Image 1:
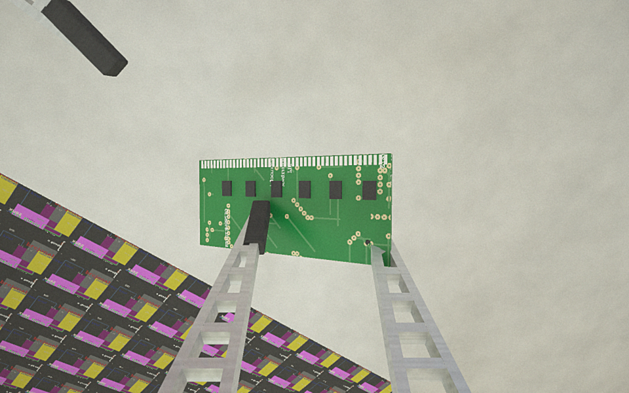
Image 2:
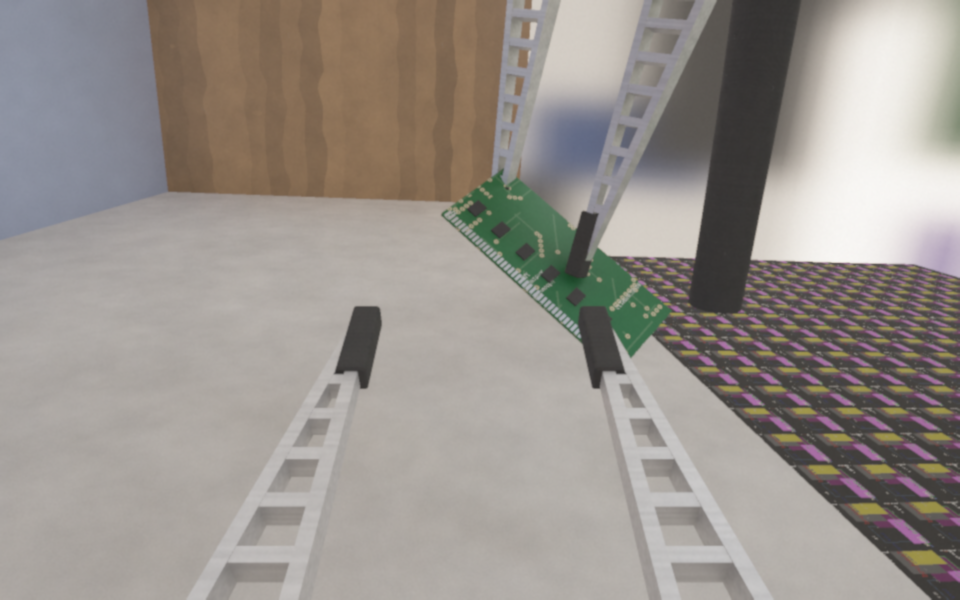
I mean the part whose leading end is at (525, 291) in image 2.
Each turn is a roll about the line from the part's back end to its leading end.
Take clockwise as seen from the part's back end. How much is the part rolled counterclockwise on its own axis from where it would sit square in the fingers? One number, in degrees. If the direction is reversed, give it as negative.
+29
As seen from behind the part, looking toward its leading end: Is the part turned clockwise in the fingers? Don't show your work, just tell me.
no
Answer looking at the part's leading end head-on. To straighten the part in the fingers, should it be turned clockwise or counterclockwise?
counterclockwise
